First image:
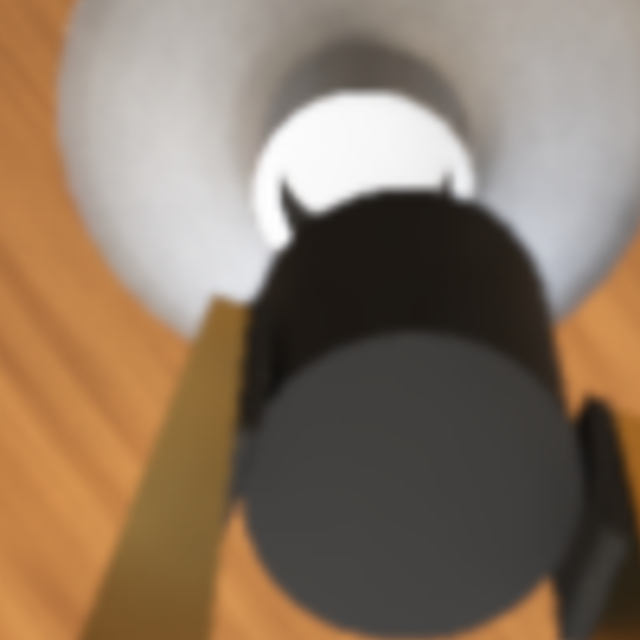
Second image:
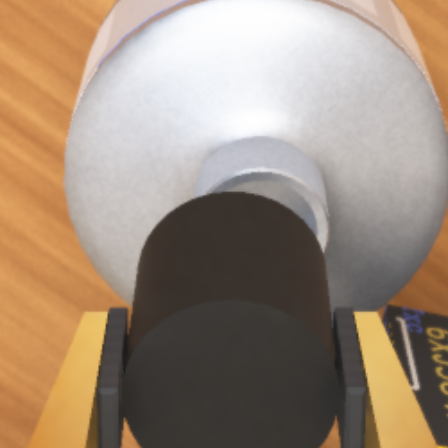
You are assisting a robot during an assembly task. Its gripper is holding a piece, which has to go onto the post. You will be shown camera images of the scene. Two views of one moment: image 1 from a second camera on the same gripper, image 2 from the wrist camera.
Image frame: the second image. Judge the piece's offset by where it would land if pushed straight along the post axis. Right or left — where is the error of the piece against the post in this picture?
Left
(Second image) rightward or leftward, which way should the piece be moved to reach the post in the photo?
rightward
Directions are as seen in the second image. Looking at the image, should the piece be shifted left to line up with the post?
No
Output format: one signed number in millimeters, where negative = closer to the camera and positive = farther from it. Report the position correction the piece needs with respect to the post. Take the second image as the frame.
3
